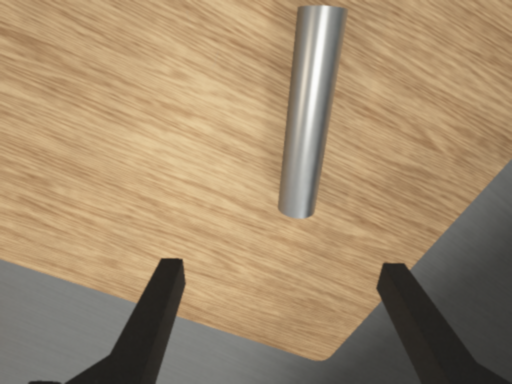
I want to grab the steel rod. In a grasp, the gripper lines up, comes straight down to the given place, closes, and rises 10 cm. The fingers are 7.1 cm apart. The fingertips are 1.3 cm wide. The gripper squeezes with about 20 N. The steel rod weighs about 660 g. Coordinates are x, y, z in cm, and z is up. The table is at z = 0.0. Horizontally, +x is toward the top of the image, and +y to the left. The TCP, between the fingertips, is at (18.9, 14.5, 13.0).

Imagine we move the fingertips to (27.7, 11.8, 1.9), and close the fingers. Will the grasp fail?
Yes.

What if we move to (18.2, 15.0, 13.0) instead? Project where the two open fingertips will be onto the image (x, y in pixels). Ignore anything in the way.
(171, 286) and (361, 290)

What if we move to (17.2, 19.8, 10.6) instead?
(85, 263) and (238, 266)

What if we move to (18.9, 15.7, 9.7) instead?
(173, 223) and (327, 226)

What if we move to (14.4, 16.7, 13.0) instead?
(143, 350) and (307, 353)

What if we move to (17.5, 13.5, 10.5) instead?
(221, 257) and (376, 260)

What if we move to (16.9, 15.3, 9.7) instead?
(187, 256) and (331, 259)

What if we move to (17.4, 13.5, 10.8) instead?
(221, 263) and (378, 266)
